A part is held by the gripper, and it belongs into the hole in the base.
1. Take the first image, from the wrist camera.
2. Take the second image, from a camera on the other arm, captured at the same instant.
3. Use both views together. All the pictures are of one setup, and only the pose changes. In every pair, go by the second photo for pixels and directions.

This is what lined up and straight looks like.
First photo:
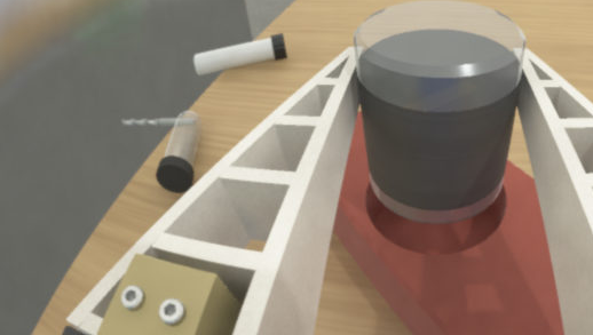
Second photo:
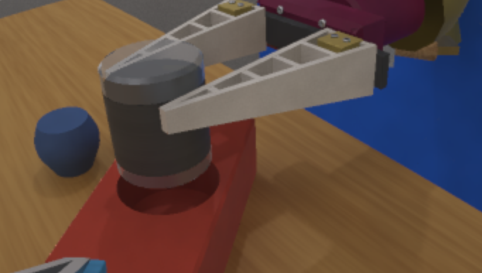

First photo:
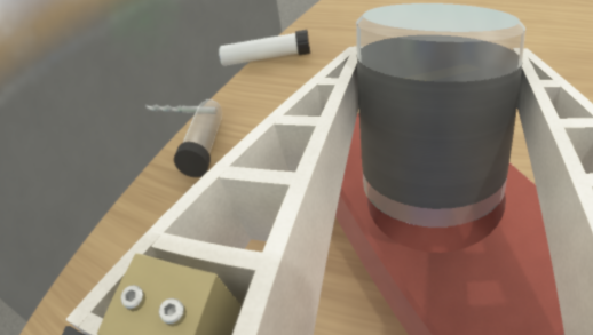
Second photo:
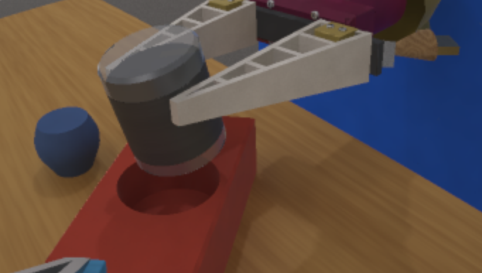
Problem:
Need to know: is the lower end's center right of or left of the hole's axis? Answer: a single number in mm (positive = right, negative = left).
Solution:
10
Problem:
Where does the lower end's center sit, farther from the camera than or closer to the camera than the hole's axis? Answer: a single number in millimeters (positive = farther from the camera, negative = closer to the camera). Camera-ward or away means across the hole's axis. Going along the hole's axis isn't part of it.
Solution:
5
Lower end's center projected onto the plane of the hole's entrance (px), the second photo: [184, 172]
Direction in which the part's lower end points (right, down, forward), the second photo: [0.22, 0.76, 0.61]
